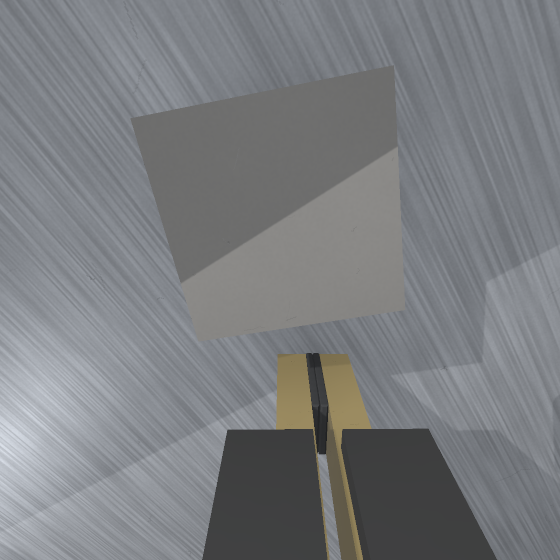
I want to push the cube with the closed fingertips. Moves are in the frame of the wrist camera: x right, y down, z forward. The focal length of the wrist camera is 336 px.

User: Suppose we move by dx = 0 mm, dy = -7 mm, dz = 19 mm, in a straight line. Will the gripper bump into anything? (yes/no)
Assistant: yes

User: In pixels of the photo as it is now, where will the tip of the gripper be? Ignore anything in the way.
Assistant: [307, 343]
